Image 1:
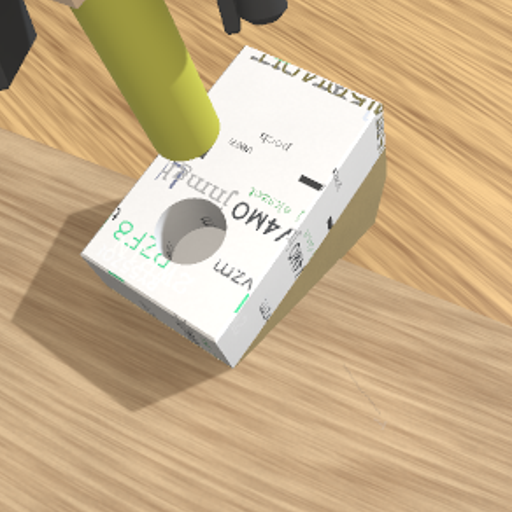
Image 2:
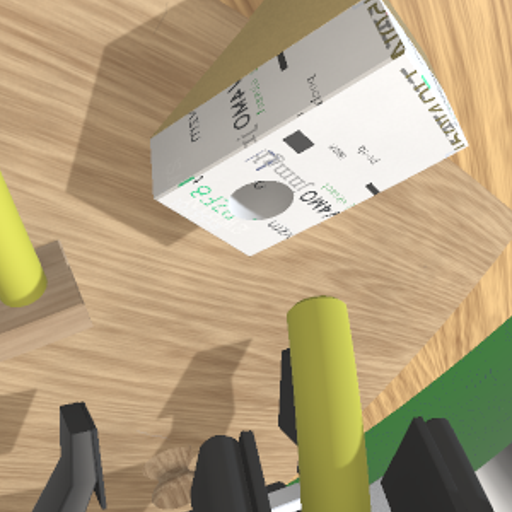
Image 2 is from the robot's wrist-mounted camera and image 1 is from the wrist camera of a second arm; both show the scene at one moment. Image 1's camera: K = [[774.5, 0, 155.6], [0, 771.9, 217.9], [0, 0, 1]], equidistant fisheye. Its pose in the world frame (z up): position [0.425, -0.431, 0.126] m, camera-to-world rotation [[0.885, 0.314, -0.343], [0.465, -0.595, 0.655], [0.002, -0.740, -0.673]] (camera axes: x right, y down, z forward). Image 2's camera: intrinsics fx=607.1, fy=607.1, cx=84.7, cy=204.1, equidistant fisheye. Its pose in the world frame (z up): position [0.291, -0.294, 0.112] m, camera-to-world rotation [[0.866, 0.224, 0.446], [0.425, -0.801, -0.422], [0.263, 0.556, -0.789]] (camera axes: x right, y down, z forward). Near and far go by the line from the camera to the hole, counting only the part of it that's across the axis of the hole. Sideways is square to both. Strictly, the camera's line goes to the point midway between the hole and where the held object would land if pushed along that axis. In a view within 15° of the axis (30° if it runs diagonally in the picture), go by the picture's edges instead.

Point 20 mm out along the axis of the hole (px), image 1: (162, 180)
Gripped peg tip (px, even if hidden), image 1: (187, 135)
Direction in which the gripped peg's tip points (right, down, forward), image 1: [0.32, 0.47, 0.82]

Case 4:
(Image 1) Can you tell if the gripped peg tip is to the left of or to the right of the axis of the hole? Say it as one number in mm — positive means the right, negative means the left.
7
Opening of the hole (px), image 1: (190, 230)
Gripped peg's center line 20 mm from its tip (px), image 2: (328, 408)

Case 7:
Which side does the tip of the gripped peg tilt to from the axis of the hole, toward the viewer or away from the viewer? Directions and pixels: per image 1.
Toward
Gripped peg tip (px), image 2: (316, 307)
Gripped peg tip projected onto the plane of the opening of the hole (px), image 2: (293, 192)
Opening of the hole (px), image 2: (260, 201)
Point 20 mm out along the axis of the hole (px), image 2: (274, 284)
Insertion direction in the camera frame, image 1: [0.28, 0.45, 0.85]
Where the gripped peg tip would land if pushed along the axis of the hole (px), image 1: (221, 209)

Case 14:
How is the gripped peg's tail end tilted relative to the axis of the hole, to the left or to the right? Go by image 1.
Left

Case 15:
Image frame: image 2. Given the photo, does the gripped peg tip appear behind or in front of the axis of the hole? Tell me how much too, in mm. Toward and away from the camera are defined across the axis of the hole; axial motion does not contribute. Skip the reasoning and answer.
1 mm in front

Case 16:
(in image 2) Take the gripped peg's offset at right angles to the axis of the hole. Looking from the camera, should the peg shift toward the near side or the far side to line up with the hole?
Far side
